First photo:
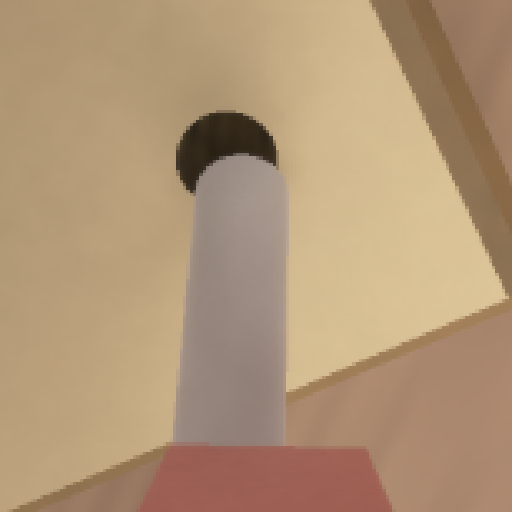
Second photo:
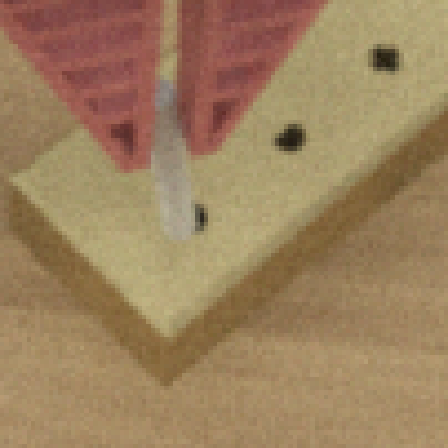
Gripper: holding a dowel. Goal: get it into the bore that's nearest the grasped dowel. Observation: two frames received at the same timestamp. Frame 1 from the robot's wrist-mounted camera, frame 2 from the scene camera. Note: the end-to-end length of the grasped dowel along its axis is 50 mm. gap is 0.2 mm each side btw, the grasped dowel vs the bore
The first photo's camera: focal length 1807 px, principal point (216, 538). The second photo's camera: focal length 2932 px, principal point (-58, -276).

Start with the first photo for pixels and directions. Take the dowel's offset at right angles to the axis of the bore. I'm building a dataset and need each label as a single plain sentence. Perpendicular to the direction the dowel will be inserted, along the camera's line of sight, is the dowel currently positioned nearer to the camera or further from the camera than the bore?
It is positioned further from the camera.
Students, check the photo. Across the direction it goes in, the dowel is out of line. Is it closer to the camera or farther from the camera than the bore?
Farther
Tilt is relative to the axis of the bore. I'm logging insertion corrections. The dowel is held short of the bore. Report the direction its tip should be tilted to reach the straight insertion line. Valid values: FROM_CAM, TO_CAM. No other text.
FROM_CAM
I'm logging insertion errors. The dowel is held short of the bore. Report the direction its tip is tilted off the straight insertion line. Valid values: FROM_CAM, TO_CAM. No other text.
TO_CAM
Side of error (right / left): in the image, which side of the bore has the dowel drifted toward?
Right
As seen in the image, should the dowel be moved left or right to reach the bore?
Left
